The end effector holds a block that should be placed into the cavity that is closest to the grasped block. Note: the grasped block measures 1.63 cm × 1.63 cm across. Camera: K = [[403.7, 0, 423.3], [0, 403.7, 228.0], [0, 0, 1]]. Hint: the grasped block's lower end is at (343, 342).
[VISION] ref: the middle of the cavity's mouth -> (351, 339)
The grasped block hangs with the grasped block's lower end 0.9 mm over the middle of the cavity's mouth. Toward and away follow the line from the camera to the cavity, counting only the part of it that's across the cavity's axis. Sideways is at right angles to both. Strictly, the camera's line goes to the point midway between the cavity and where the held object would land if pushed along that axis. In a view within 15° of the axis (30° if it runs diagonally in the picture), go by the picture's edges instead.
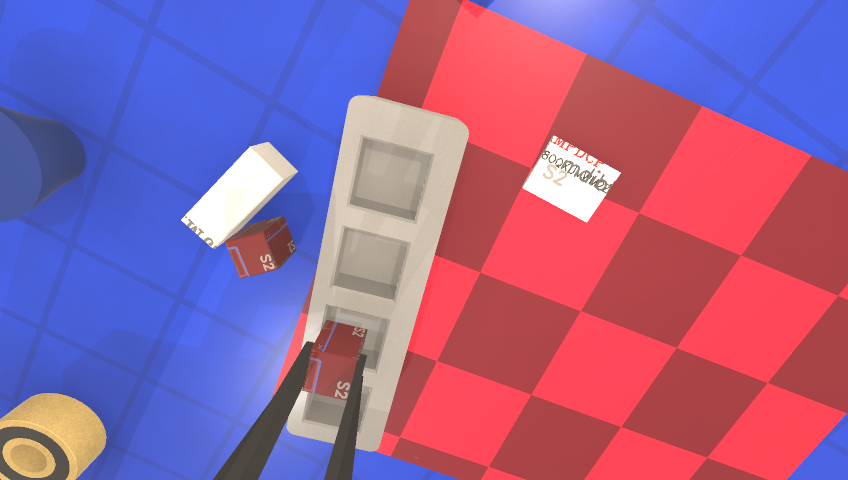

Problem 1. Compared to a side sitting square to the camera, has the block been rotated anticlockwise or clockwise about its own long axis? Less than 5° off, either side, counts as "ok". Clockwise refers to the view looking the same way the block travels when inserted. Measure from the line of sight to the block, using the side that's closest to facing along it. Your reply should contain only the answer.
Anticlockwise

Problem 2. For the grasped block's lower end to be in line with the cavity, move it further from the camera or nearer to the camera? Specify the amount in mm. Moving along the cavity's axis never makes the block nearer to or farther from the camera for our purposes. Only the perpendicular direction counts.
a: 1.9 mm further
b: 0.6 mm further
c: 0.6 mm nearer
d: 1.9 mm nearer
d

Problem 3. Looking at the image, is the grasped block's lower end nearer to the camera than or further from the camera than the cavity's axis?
Further

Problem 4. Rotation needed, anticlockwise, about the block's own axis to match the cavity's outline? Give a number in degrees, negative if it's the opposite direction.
0

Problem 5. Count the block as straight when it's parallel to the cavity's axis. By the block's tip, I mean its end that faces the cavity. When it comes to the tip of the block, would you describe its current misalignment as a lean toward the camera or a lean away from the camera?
Away

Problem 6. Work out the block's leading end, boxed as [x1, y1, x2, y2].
[320, 320, 366, 363]

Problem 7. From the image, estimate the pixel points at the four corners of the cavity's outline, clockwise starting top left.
(327, 306), (388, 321), (374, 371), (317, 357)

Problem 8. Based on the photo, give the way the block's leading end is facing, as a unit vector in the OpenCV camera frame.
[0.00, -0.22, 0.98]

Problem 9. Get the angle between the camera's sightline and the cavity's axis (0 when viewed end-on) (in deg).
35

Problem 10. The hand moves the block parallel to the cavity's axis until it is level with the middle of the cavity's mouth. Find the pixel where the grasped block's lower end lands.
(343, 341)

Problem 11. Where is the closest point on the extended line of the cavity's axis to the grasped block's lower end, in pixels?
(351, 340)

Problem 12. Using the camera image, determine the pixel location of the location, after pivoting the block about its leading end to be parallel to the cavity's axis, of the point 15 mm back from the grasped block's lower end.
(334, 366)
